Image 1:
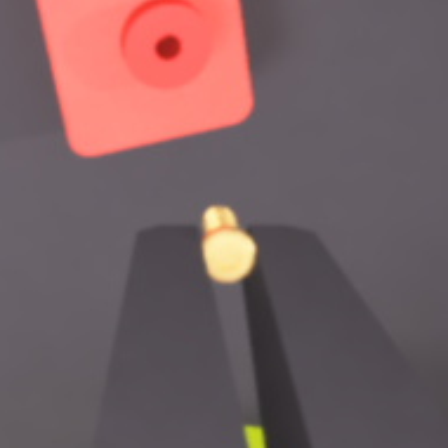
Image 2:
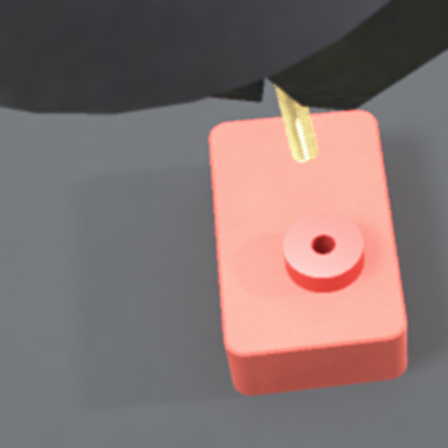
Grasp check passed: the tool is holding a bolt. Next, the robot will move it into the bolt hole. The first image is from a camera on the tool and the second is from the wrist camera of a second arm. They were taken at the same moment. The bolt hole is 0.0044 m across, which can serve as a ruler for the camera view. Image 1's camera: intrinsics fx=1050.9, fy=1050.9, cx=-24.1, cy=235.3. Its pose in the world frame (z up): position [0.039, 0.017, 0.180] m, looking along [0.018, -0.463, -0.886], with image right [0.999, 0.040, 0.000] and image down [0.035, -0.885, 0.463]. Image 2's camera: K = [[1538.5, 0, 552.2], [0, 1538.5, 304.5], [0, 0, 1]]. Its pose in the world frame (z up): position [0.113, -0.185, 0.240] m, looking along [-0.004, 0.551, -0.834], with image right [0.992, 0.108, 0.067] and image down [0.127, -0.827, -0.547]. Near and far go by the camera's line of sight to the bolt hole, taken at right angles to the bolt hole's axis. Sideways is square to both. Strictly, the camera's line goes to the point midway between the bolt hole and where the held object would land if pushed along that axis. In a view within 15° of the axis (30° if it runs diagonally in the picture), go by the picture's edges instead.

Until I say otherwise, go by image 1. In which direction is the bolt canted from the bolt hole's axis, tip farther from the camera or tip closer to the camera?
Farther
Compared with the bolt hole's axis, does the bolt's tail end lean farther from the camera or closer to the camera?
Closer
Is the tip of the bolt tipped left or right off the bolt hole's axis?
Right
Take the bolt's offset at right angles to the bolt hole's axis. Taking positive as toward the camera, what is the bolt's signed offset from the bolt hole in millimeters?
-10 mm
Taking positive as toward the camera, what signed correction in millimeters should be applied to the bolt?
+10 mm
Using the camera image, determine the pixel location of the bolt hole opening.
(168, 47)
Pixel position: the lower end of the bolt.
(219, 221)
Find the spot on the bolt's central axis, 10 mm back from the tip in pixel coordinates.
(223, 239)
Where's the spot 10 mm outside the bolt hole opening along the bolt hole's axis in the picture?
(179, 67)
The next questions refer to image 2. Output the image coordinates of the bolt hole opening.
(323, 244)
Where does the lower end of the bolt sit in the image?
(305, 154)
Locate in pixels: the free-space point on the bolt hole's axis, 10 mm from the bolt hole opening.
(319, 210)
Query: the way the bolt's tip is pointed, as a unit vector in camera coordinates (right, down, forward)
[0.09, 0.73, 0.68]
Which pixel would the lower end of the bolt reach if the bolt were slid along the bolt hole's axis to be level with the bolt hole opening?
(320, 297)
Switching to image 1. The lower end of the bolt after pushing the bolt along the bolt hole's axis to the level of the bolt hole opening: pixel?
(170, 113)
